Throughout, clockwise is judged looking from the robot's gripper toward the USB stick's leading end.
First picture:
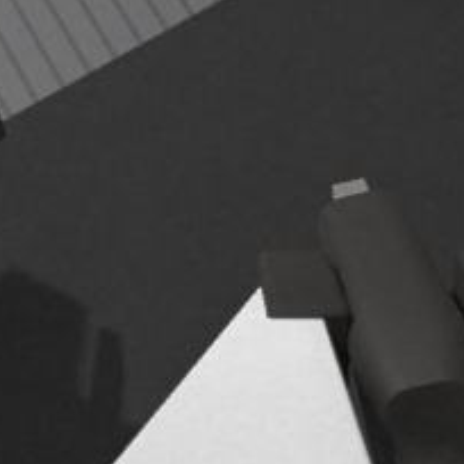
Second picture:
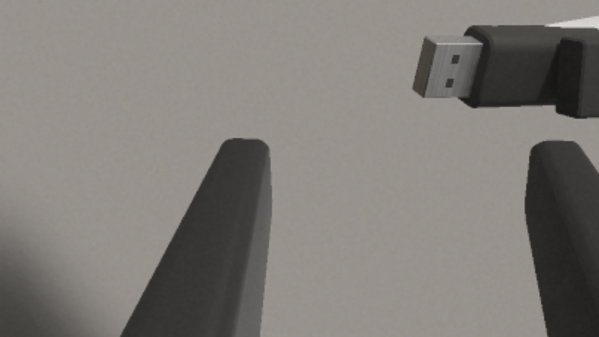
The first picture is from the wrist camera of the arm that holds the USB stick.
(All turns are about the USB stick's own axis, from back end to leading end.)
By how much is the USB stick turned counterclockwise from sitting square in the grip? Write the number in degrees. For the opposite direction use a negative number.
14
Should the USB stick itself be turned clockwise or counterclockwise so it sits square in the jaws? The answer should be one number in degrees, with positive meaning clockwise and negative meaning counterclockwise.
14
